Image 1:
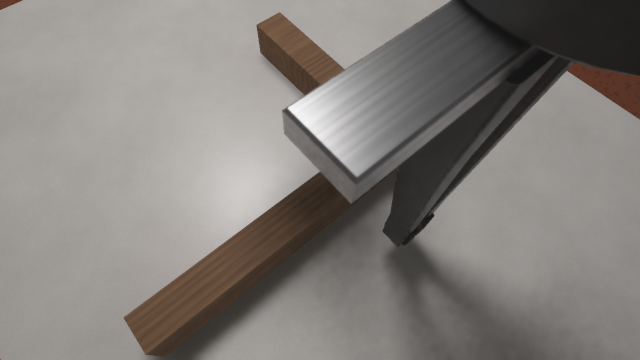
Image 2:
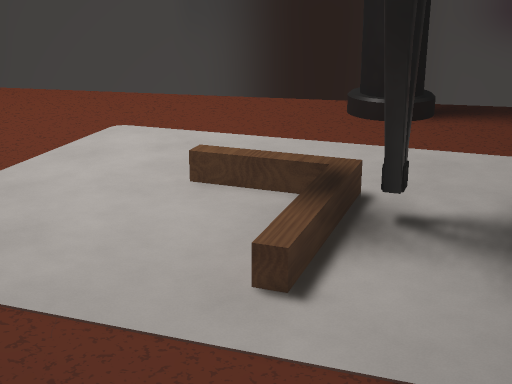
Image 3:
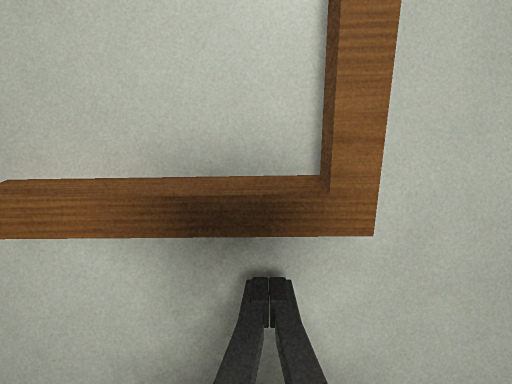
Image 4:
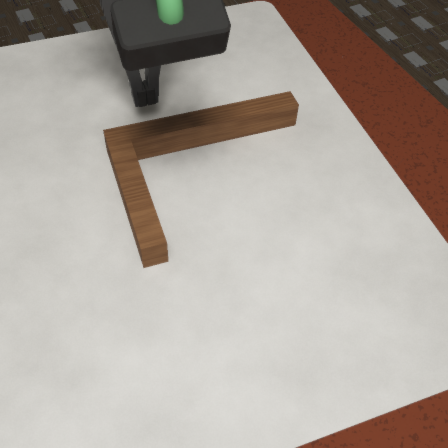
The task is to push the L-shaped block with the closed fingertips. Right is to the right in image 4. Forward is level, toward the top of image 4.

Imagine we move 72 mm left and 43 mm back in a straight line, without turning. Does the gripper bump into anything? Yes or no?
No
